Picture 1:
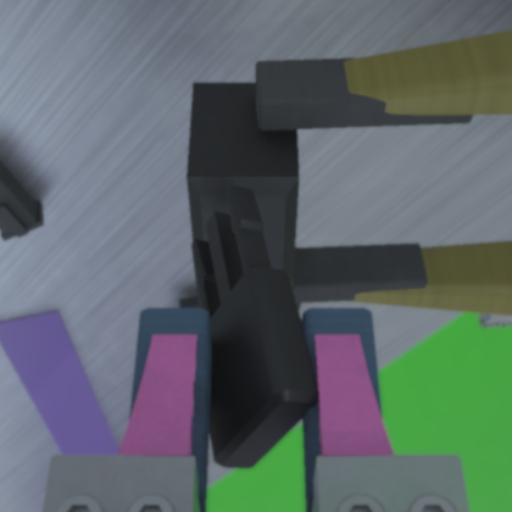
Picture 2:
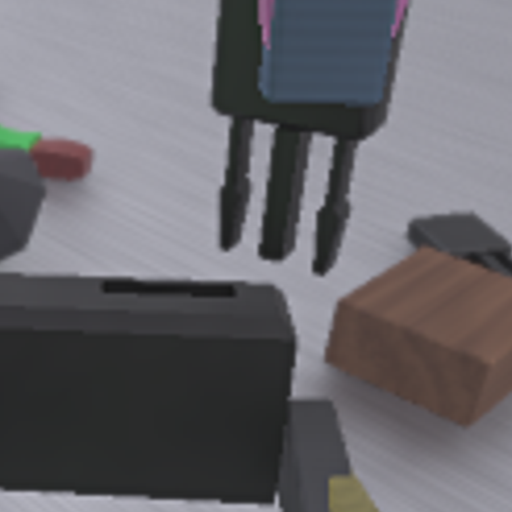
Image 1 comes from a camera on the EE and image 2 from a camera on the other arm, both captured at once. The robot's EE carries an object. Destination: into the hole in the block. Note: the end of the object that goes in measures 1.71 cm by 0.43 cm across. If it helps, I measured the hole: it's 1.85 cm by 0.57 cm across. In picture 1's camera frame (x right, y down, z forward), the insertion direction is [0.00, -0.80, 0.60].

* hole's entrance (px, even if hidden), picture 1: (229, 250)
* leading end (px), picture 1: (220, 218)
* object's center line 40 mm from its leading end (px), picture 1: (265, 434)
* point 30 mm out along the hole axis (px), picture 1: (226, 394)
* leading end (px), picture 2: (275, 256)
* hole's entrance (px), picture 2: (168, 288)
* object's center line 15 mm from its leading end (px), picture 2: (291, 145)
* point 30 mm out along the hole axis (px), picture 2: (185, 49)
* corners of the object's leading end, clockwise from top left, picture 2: (216, 249), (230, 237), (336, 263), (323, 276)
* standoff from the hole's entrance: 4.7 mm
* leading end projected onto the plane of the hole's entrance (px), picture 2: (271, 290)
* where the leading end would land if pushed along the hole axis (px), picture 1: (221, 197)
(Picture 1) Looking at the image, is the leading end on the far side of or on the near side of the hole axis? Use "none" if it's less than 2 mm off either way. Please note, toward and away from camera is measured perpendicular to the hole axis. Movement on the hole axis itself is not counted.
near side
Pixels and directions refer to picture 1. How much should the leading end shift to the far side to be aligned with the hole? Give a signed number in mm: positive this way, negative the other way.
14.0
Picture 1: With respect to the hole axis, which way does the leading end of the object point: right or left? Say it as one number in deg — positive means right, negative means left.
-10
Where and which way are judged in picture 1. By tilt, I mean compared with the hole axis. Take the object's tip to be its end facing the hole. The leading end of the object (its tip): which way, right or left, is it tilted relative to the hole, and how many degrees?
Left, 10°
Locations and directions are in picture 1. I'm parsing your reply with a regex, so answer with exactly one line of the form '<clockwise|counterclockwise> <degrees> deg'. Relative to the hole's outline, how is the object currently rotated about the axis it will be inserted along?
clockwise 28 deg
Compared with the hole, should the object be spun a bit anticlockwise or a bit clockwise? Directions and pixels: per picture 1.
anticlockwise
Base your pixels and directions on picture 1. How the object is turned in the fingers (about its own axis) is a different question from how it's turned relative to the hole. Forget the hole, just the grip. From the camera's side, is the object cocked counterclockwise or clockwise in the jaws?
clockwise
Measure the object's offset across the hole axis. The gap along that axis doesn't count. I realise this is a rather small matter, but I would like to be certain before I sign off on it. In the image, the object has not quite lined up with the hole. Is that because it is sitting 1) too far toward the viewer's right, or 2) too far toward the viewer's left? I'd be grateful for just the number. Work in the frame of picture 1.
2
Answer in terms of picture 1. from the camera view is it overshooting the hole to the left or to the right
to the left
